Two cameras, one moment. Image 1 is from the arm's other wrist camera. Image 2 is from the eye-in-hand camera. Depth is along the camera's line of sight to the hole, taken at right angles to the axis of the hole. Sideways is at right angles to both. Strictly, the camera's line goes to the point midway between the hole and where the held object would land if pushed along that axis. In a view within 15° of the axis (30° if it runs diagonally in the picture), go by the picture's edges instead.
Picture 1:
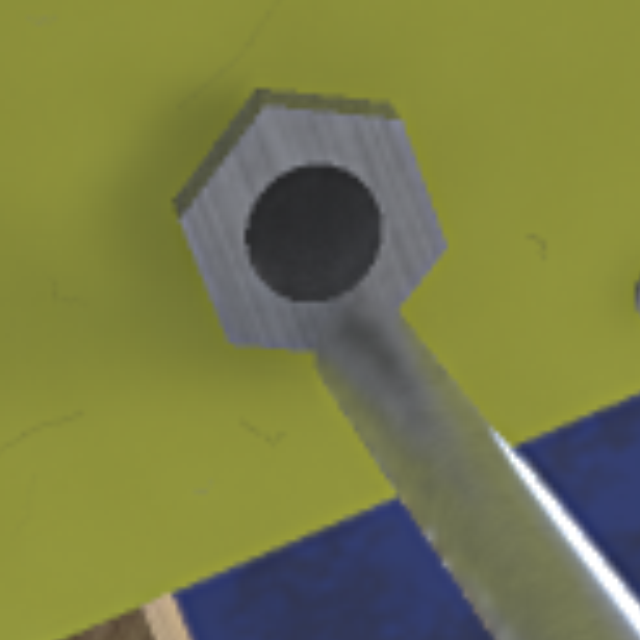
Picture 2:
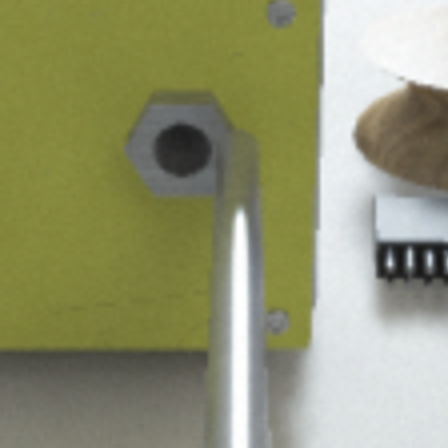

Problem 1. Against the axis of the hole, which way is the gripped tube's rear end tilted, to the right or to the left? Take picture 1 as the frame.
Right

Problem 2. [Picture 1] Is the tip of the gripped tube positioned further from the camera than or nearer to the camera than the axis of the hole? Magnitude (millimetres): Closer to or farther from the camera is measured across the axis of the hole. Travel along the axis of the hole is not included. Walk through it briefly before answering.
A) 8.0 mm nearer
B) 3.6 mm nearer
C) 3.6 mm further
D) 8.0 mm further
Picture 1: tip at (364, 351), hole at (314, 234)
Picture 2: tip at (237, 149), hole at (182, 150)
Let g be the gap along the axis, d the offset away from picture 1's camera, and s the offset to the right in picture 1
s ≈ -0.4 mm
In picture 1 it looks 7.8 mm out along the axis: 0.27 g + 0.96 d = 7.8
In picture 2 it looks -0.7 mm out along the axis: 0.43 g - 0.15 d - 0.89 s = -0.7
Solving: g = 0.3 mm, d = 8.0 mm
So: D
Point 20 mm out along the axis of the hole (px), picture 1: (358, 324)
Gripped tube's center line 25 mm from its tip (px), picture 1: (449, 468)
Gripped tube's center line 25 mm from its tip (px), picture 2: (237, 224)
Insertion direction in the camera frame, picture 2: [0.00, -0.43, 0.90]
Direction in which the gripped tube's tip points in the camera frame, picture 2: [0.00, -0.38, 0.93]
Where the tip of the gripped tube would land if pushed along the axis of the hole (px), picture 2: (237, 148)
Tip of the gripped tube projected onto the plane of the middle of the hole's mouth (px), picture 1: (363, 350)

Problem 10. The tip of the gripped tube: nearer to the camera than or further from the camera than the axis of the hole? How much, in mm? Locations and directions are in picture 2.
0.6 mm nearer
